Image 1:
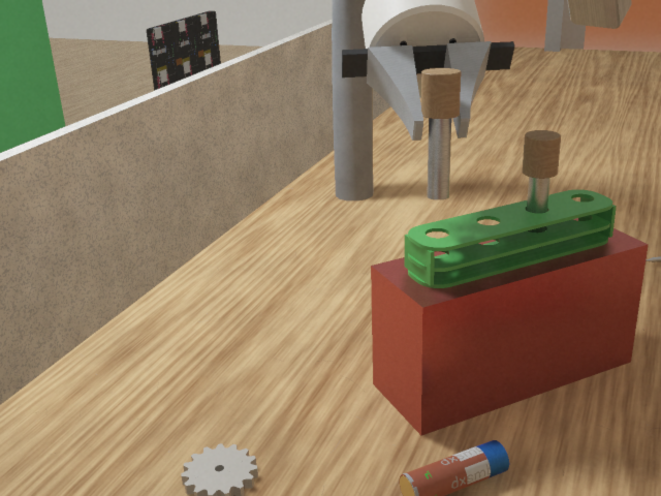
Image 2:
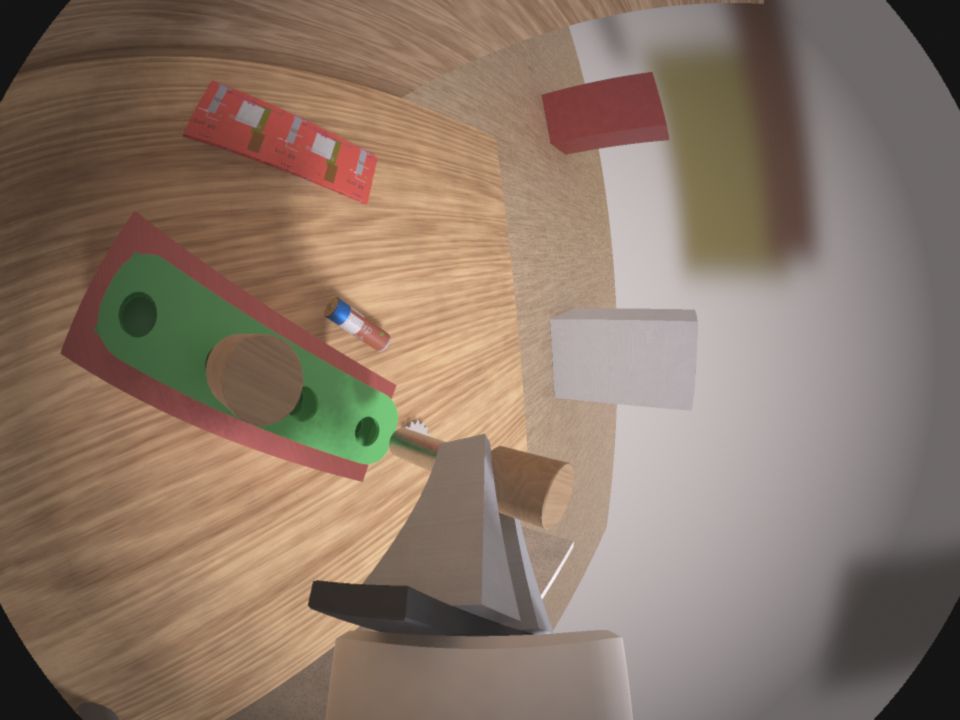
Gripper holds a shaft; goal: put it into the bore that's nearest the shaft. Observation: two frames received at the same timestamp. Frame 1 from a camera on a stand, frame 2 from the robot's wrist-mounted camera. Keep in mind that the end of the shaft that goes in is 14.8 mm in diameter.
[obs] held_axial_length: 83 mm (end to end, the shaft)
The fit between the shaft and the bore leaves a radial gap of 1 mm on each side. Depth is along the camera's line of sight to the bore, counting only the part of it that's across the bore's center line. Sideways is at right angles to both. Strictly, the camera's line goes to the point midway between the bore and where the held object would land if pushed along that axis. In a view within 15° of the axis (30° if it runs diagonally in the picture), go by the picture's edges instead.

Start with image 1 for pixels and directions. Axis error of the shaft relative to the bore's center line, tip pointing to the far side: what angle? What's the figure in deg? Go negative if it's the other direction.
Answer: -3
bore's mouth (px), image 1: (437, 232)
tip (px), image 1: (438, 196)
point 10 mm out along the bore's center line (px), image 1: (437, 219)
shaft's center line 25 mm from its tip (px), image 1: (439, 160)
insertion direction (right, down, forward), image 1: [0.04, 0.91, 0.42]
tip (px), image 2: (401, 442)
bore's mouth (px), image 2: (367, 431)
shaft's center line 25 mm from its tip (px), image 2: (437, 456)
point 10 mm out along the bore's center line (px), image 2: (378, 435)
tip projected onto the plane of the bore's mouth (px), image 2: (368, 430)
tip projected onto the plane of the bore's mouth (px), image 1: (437, 233)
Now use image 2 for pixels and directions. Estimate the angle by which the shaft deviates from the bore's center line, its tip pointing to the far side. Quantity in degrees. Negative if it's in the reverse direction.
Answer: 2
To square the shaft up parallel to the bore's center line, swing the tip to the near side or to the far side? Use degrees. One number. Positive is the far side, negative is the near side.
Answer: -2
